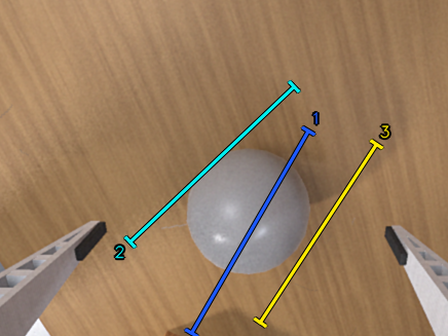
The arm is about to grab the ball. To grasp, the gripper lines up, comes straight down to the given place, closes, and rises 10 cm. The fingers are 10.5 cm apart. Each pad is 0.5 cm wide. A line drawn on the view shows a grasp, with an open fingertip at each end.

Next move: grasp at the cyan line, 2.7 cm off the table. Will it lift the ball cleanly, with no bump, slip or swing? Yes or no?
No
